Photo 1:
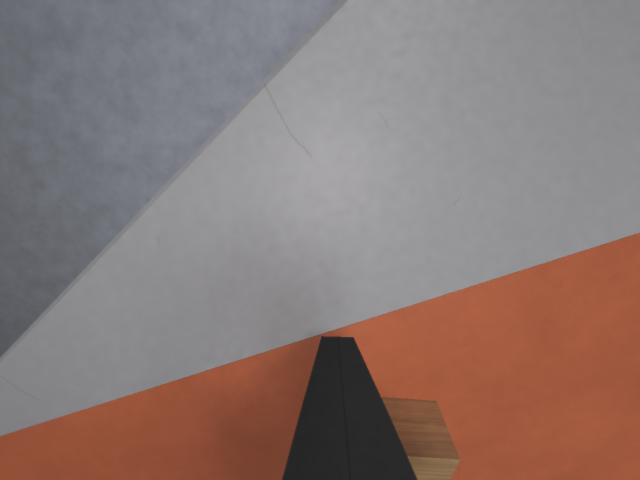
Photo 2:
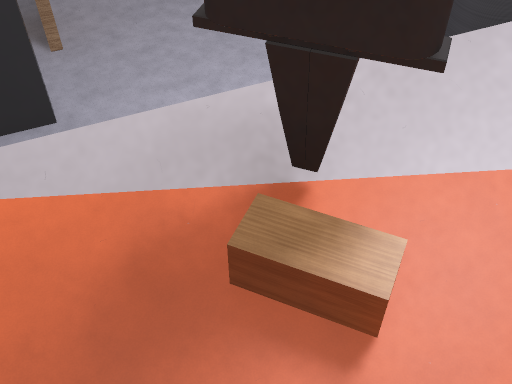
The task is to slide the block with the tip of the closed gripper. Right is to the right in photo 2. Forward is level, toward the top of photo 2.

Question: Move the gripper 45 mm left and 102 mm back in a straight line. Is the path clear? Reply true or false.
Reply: false
